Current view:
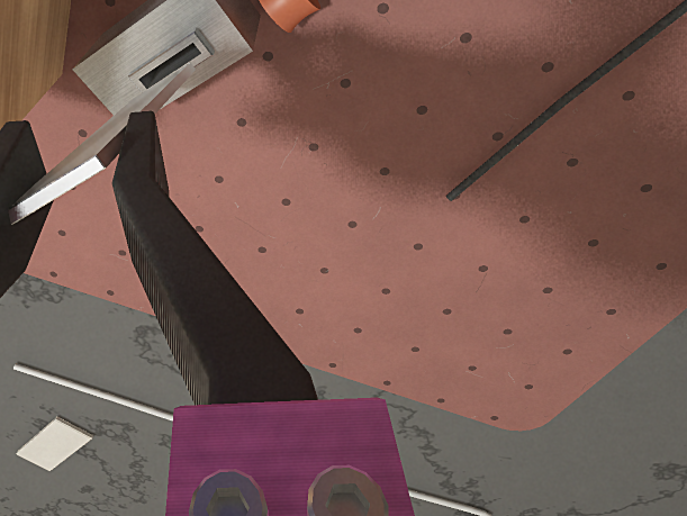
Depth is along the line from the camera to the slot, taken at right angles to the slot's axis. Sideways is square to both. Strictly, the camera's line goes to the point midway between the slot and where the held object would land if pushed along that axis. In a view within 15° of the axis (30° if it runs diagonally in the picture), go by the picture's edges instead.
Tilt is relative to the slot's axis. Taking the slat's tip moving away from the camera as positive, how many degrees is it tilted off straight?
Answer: 11°
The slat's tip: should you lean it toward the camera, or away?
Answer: toward
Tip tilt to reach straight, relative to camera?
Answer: 11° toward the camera.
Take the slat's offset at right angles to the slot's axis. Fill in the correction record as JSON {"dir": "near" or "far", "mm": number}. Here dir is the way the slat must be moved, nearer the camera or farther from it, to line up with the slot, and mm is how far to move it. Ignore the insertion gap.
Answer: {"dir": "far", "mm": 1.6}
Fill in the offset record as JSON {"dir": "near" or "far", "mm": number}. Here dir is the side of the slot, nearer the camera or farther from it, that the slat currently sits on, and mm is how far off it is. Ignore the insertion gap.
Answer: {"dir": "near", "mm": 1.6}
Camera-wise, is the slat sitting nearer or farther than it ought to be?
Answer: nearer
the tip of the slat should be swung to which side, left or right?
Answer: left
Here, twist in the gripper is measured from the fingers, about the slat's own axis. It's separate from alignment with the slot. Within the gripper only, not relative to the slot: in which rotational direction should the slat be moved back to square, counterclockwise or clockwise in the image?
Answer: Clockwise
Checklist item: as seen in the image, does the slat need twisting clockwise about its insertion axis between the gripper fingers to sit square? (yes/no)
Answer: Yes
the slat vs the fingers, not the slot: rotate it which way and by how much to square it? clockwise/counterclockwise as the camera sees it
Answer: clockwise, 28°
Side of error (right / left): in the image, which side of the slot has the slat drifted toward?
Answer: Right
